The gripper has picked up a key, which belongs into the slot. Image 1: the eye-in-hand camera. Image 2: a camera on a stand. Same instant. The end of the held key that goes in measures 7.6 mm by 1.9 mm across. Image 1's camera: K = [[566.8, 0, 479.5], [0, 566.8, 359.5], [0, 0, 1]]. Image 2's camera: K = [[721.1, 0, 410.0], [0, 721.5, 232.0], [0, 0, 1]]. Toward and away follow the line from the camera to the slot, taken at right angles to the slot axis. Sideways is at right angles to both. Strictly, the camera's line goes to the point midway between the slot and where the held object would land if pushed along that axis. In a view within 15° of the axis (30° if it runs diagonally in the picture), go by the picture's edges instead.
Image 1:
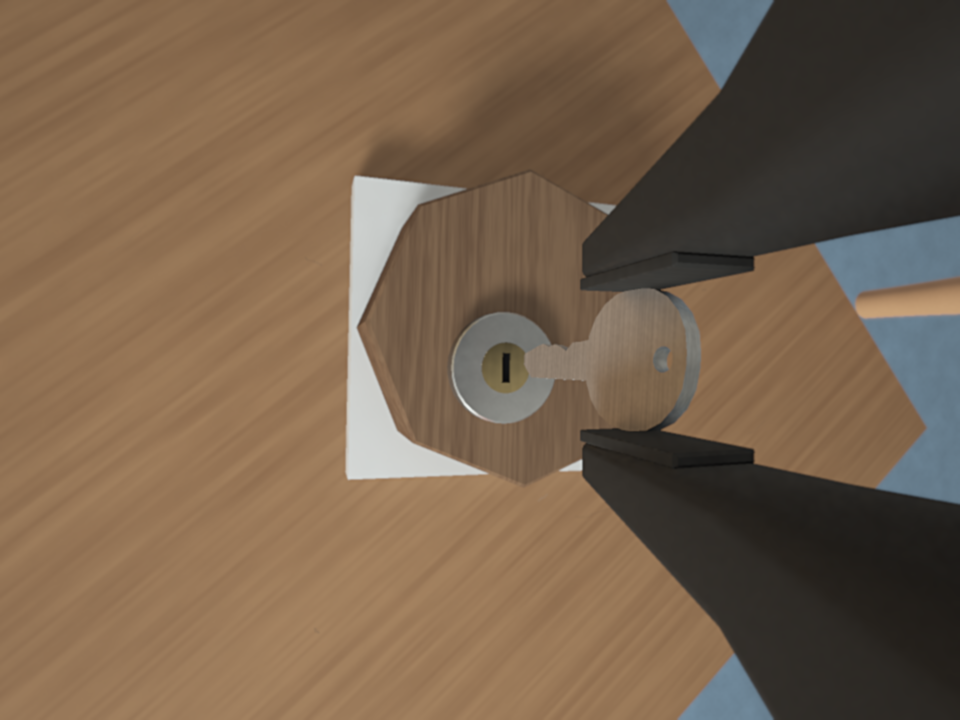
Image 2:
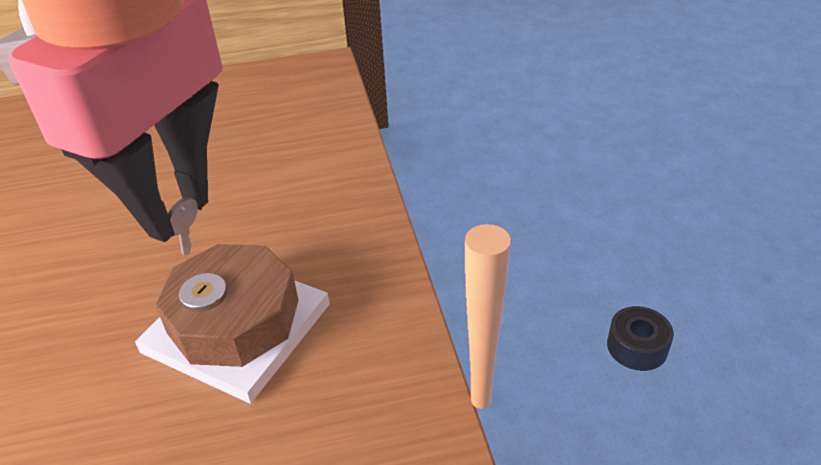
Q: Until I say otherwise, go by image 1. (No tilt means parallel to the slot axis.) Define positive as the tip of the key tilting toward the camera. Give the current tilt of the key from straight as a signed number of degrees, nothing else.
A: 10.6

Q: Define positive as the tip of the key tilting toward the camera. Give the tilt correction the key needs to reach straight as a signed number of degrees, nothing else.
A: -10.6

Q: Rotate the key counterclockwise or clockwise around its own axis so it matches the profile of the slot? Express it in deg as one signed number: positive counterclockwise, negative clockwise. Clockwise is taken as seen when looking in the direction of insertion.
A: +2.8

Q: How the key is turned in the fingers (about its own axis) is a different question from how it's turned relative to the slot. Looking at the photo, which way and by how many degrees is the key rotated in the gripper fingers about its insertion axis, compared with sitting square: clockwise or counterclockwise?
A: clockwise, 4.0°

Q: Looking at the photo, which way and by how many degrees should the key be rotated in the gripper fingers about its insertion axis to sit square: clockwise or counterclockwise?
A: counterclockwise, 4.0°

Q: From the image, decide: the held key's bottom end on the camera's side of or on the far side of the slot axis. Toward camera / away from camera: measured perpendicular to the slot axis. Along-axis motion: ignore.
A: camera's side

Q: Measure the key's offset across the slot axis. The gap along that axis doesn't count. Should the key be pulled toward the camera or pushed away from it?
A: pushed
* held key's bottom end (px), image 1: (528, 359)
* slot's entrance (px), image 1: (506, 367)
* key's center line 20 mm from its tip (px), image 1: (586, 359)
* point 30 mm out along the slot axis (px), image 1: (552, 369)
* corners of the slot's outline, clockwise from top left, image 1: (502, 352), (510, 352), (509, 382), (501, 382)
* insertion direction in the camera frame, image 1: [-0.29, 0.00, 0.96]
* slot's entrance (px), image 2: (202, 289)
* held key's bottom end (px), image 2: (187, 253)
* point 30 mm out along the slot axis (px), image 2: (190, 255)
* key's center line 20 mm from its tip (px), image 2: (184, 231)
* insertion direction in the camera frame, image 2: [0.04, 0.74, 0.67]
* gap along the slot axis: 27.8 mm
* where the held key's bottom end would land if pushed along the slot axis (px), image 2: (198, 284)
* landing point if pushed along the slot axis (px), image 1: (488, 359)

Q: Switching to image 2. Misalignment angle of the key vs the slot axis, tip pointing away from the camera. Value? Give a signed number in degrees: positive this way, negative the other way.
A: +8.4

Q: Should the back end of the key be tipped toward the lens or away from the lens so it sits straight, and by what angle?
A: Away from the lens, 8.4°

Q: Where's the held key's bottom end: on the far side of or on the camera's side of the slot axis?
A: far side

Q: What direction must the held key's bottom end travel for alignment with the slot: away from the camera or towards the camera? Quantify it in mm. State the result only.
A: 5.1 mm towards
